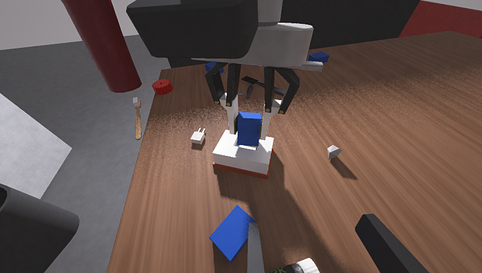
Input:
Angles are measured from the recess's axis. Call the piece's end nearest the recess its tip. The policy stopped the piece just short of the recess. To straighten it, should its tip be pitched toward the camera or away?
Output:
Its tip should be pitched away from the camera.
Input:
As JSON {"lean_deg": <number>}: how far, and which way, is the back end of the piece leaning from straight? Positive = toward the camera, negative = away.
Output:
{"lean_deg": -6}
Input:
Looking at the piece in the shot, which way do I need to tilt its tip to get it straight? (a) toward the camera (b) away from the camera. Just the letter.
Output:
b
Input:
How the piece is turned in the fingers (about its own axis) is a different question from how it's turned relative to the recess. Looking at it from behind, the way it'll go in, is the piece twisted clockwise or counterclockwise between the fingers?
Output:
counterclockwise
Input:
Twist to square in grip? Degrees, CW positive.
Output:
+13°
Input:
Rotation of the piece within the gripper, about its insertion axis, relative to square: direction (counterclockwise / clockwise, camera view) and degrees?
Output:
counterclockwise, 13°
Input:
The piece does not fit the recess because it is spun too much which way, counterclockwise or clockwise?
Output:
counterclockwise
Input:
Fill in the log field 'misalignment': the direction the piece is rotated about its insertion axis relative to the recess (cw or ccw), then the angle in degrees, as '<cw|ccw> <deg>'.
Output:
ccw 13
